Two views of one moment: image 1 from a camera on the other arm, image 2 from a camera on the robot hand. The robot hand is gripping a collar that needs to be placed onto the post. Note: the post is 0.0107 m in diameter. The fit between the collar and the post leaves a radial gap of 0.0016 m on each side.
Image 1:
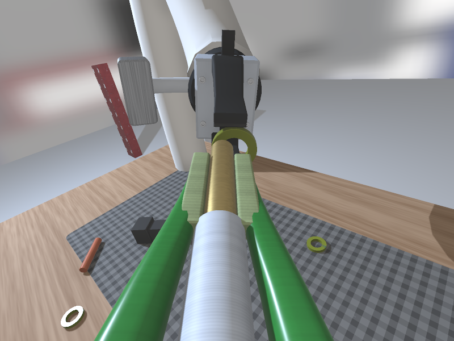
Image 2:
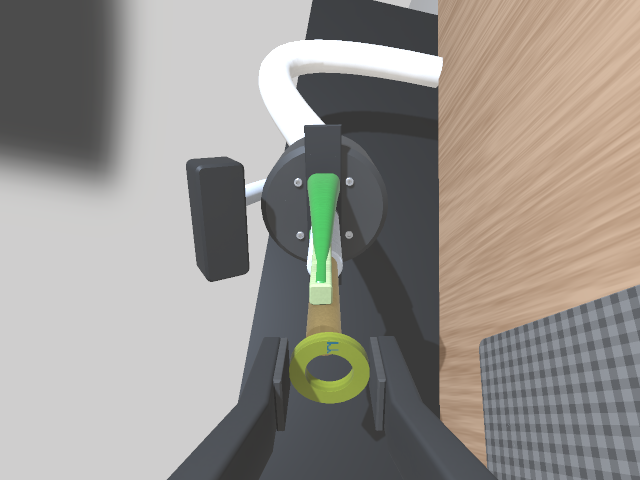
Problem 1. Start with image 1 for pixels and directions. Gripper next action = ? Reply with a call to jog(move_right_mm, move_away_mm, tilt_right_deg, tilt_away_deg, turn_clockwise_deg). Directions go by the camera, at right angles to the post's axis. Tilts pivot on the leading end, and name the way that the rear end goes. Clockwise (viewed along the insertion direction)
jog(-5.8, -1.9, -2, 0, 0)
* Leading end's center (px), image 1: (234, 150)
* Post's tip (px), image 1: (222, 149)
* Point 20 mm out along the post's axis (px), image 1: (222, 133)
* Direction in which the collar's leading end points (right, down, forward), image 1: [-0.04, 0.54, -0.84]
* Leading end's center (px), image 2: (329, 363)
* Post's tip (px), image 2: (323, 340)
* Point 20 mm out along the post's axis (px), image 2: (322, 390)
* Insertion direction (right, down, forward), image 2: [0.02, -0.37, 0.93]
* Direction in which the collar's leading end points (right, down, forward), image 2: [0.02, -0.40, 0.92]
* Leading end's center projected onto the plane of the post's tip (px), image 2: (329, 357)
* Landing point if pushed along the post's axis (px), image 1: (234, 153)
